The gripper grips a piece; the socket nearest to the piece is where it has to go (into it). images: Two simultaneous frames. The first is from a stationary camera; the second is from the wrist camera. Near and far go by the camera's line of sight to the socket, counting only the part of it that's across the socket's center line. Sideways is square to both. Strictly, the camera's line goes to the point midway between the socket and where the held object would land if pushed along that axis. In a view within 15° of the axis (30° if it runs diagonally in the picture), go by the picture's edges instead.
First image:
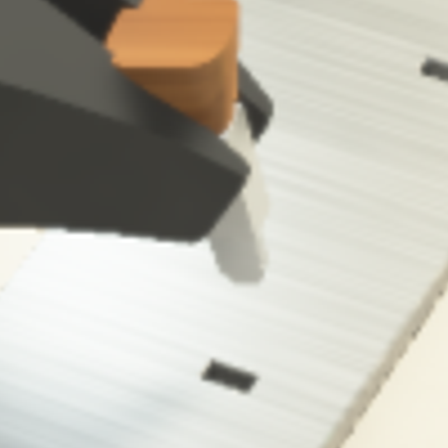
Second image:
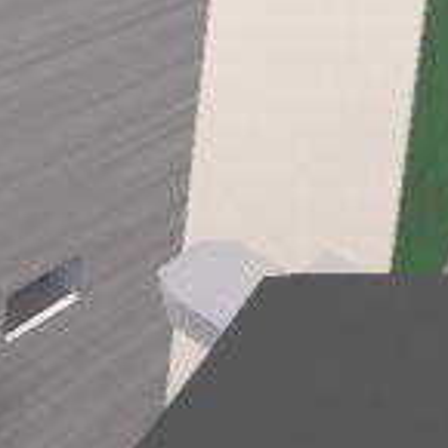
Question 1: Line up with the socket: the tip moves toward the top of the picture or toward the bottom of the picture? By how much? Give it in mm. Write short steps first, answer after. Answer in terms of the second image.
Tip at (178, 264), socket at (44, 296)
Gap along the axis ≈ 10.3 mm
Pushed straight in, it lands at (56, 206)
Its miss has a component of 86.2 px toward the top of the picture
Scale that way ≈ 16.84 px/mm
Offset = 86.2 / 16.84 = 5.1 mm
=> 5.1 mm down
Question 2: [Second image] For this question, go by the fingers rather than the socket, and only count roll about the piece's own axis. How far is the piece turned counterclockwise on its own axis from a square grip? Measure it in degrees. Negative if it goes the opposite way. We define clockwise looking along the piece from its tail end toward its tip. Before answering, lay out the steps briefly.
Across its tip, its midline runs from (158, 279) to (198, 249)
Square in the fingers, that would run from (158, 278) to (198, 250)
So it's rolled about 0°
=> 0
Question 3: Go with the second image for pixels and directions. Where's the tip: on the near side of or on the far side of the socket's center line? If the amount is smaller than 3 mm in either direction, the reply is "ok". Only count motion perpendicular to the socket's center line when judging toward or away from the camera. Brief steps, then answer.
The second image: tip at (178, 264), socket at (44, 296)
The first image: tip at (248, 280), socket at (228, 376)
Let g be the gap along the axis, d the offset away from the second image's camera, and s the offset downward in the second image
s ≈ -5.1 mm
In the second image it looks 6.3 mm out along the axis: 0.83 g + 0.56 d + 0.02 s = 6.3
In the first image it looks 10.7 mm out along the axis: 0.67 g - 0.71 d - 0.21 s = 10.7
Solving: g = 10.3 mm, d = -3.8 mm
=> Near side
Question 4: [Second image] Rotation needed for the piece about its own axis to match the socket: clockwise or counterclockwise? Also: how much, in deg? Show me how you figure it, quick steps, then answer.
Across its tip, its midline runs from (158, 279) to (198, 249)
Matched to the socket, that would run from (158, 273) to (198, 255)
So it's rolled about 13° counterclockwise
=> 13° clockwise
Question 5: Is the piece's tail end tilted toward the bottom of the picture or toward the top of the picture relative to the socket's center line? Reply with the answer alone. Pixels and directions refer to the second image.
Down
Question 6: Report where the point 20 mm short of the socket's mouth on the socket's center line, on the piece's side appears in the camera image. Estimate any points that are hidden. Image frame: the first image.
(212, 257)
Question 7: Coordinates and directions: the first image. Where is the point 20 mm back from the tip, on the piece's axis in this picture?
(208, 147)
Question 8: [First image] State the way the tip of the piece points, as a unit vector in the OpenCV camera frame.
[0.19, 0.65, 0.74]
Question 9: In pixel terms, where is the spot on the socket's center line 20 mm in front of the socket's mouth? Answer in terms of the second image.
(292, 425)
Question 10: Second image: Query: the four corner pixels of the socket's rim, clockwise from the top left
(10, 298), (79, 257), (75, 295), (6, 338)
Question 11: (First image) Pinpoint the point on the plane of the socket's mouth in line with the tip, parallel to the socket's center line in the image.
(256, 341)
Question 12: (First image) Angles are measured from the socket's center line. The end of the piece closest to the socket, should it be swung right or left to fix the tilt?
It should be swung left.
